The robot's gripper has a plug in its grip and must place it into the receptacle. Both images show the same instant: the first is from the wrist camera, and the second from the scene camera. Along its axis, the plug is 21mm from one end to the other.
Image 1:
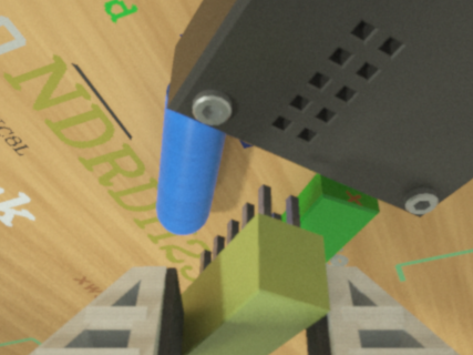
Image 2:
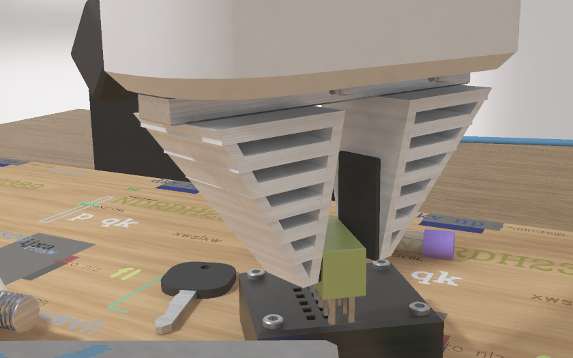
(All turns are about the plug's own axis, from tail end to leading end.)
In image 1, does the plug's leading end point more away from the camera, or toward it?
Away
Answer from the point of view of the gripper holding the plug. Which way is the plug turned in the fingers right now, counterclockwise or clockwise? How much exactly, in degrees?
29.5 degrees clockwise
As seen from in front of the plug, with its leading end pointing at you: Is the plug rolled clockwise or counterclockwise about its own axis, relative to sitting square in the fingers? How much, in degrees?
29.5 degrees counterclockwise
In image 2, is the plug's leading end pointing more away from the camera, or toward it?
Away
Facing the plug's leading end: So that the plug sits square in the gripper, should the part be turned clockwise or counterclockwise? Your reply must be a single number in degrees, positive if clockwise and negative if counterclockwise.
29.5
